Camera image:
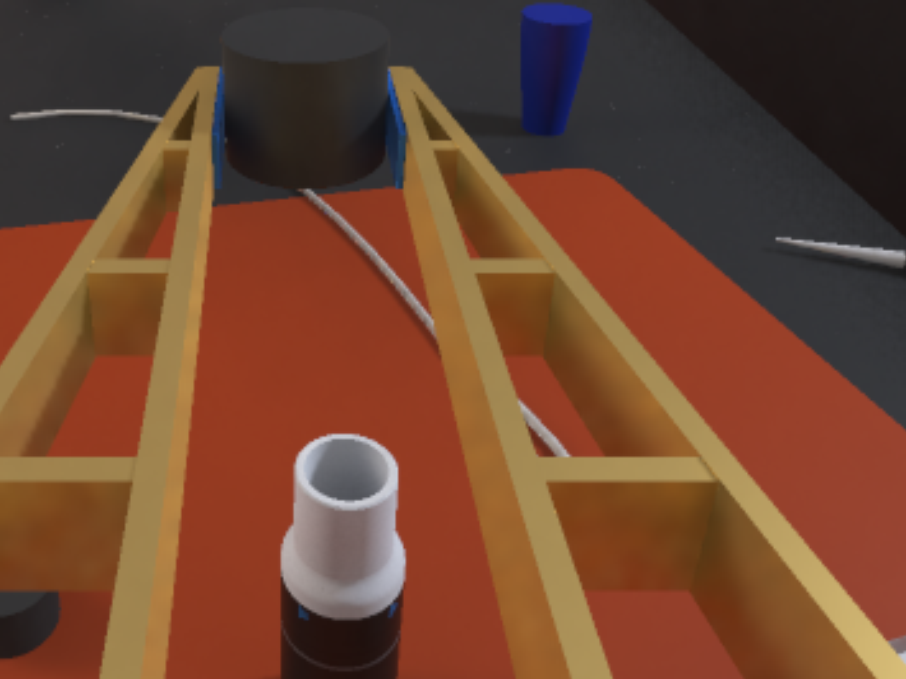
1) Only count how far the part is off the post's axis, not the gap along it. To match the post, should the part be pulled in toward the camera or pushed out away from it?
Pushed out
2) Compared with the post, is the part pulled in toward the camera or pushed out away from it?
Pulled in
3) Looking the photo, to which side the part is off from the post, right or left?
Left
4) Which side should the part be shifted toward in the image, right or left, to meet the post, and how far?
Right, 8.8 mm
